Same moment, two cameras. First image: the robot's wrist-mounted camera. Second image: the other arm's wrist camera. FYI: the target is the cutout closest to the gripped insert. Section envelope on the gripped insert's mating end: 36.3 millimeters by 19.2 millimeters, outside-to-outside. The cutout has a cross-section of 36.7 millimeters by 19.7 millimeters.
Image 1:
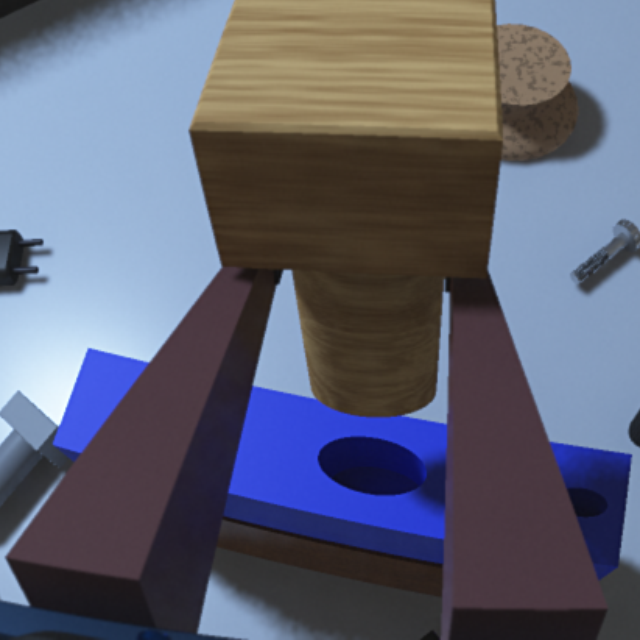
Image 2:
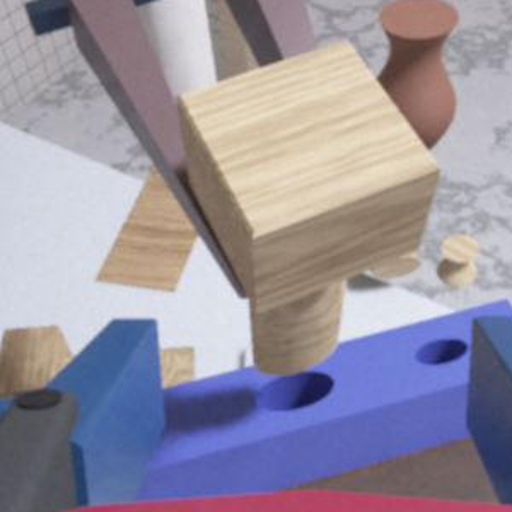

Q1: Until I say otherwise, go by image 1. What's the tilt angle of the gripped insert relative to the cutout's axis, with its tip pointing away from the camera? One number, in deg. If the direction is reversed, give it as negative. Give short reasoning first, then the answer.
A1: Tip at (373, 388)
50 mm back along its center line: (368, 281)
If it were straight, that would be at (362, 312)
The difference has a component of 31.2 px away from the camera
At about 3.76 px/mm, that's 31.2 / 3.76 = 8.3 mm
Its top leans asin(8.3 / 50) = 10° that way, so its tip points towards the camera
Final answer: -10
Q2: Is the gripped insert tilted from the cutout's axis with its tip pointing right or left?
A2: left
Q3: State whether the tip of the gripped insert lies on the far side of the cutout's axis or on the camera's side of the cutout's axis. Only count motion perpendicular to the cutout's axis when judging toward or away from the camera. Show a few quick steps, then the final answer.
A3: Image 1: tip at (373, 388), cutout at (371, 465)
Image 2: tip at (296, 349), cutout at (294, 390)
Let g be the gap along the axis, d the offset away from image 1's camera, and s the offset to the right in image 1
s ≈ 4.5 mm
In image 1 it looks 21.7 mm out along the axis: 0.27 g + 0.96 d - 0.03 s = 21.7
In image 2 it looks 16.1 mm out along the axis: 0.56 g - 0.69 d - 0.46 s = 16.1
Solving: g = 44.9 mm, d = 10.1 mm
Final answer: far side
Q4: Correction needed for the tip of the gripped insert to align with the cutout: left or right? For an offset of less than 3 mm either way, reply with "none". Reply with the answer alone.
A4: left
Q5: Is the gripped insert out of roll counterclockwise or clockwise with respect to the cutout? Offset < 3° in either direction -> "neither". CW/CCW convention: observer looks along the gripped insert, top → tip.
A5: counterclockwise
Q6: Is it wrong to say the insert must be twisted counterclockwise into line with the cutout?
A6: Yes
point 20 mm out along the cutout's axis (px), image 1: (368, 448)
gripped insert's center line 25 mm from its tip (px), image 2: (297, 317)
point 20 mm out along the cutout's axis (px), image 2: (292, 364)
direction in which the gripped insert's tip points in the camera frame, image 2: [0.01, 0.49, 0.87]
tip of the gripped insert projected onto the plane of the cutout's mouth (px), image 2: (300, 410)
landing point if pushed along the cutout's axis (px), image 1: (380, 435)
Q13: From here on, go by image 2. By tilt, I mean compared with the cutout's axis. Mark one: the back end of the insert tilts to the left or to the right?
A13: right
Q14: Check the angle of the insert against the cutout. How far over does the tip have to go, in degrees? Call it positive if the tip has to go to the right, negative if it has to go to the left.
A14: +3°
